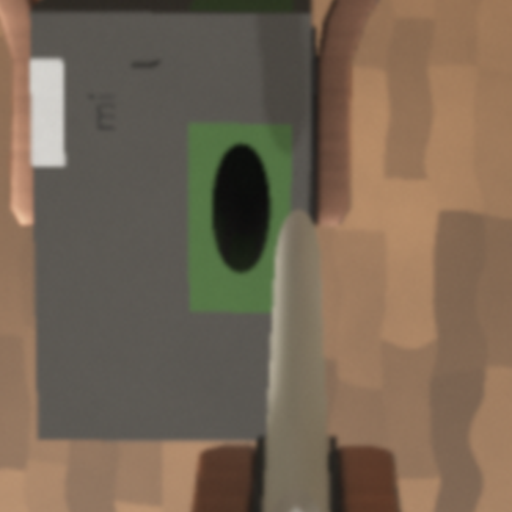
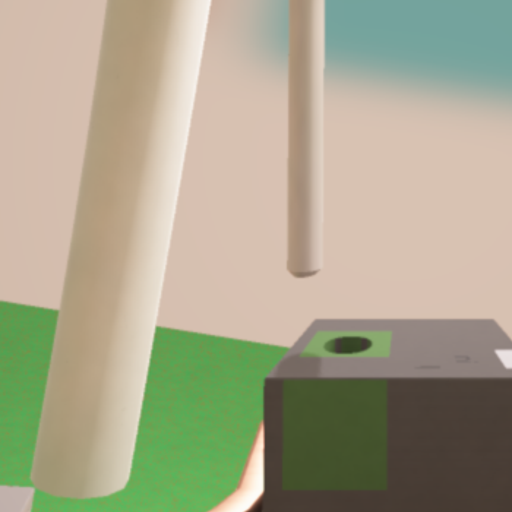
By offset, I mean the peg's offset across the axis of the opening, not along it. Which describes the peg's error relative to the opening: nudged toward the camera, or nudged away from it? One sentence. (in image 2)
It's nudged away from the camera.

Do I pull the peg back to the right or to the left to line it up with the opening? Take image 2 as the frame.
right

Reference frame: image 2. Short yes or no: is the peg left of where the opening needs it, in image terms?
Yes

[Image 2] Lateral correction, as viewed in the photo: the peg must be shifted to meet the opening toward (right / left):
Right
